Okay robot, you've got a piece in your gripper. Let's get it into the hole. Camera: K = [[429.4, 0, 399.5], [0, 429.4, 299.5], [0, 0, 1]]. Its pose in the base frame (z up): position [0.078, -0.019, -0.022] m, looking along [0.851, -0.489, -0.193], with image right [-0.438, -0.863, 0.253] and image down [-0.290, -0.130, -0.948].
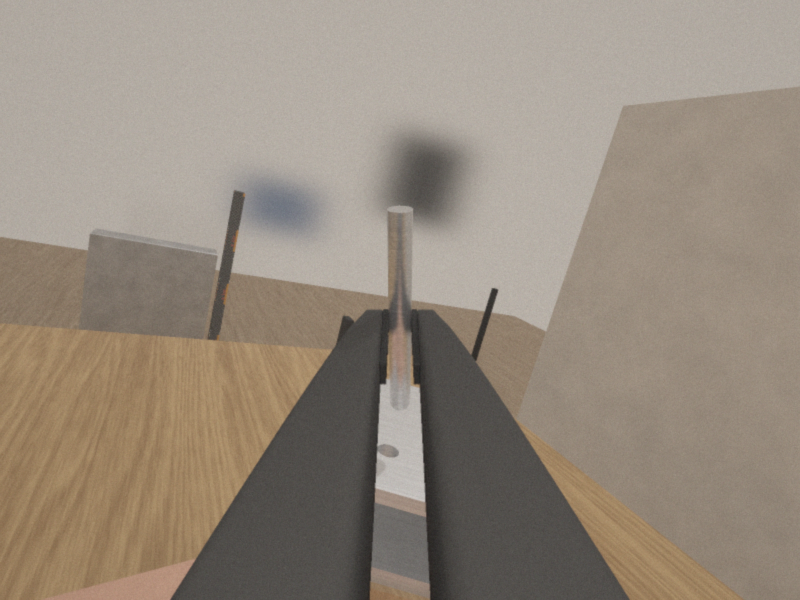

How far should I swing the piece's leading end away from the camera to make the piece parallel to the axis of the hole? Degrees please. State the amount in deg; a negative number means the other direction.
-17.9

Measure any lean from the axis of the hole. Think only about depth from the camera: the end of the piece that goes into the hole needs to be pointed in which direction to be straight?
Toward the camera

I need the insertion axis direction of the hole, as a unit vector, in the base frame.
[0.00, 0.00, -1.00]

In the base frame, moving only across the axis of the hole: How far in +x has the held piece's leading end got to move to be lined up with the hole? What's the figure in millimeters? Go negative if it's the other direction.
-0.7

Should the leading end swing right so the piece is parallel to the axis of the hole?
No

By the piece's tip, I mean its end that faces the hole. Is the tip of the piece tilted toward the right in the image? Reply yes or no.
yes

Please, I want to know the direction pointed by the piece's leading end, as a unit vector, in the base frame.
[0.13, -0.34, -0.93]

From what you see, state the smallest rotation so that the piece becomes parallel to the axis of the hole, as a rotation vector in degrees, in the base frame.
[20, 8, 0]
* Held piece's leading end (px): [400, 408]
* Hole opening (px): [388, 450]
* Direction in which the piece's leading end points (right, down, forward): [0.00, 0.89, 0.46]
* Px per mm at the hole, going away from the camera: 1.6
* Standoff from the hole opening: 15.2 mm
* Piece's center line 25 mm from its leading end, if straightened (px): [420, 336]
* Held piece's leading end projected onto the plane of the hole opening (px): [388, 449]
